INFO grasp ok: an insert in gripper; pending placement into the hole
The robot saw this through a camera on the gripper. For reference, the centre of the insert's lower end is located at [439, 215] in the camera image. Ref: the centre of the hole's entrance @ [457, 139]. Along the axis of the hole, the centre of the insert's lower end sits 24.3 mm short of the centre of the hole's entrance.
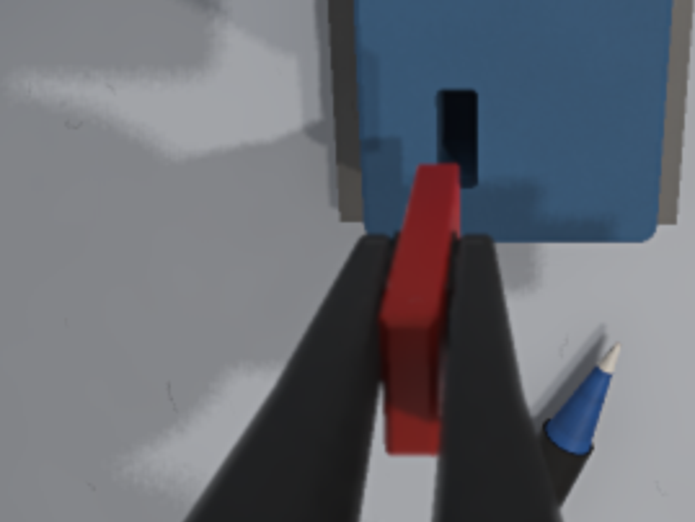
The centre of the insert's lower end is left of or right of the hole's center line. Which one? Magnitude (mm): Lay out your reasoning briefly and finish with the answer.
Tip at [439, 215], hole at [457, 139]
Gap along the axis ≈ 24.3 mm
Pushed straight in, it lands at [446, 148]
Its miss has a component of 9.6 px left
Scale that way ≈ 6.72 px/mm
Offset = 9.6 / 6.72 = 1.4 mm
=> Left, 1.4 mm
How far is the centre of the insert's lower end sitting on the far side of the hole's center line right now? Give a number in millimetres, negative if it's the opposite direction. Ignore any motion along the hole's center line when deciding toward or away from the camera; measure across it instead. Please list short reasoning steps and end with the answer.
Tip at [439, 215], hole at [457, 139]
Gap along the axis ≈ 24.3 mm
Pushed straight in, it lands at [446, 148]
Its miss has a component of 9.9 px away from the camera
Scale that way ≈ 6.29 px/mm
Offset = 9.9 / 6.29 = 1.6 mm
=> 1.6
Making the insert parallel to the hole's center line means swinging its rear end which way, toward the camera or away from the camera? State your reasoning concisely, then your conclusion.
Tip at [439, 215]
30 mm back along its center line: [421, 322]
If it were straight, that would be at [426, 336]
The difference has a component of 13.5 px toward the camera
At about 8.46 px/mm, that's 13.5 / 8.46 = 1.6 mm
Its rear end leans asin(1.6 / 30) = 3° that way, so its tip points away from the camera
=> Away
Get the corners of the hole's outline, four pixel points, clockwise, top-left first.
[435, 88], [478, 88], [478, 188], [437, 188]
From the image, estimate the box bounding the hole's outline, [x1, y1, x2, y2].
[435, 88, 478, 188]
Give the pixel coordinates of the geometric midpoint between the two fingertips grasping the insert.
[426, 264]
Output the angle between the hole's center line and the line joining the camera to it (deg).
21 deg
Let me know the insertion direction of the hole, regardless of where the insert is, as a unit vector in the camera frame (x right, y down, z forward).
[0.03, -0.38, 0.92]
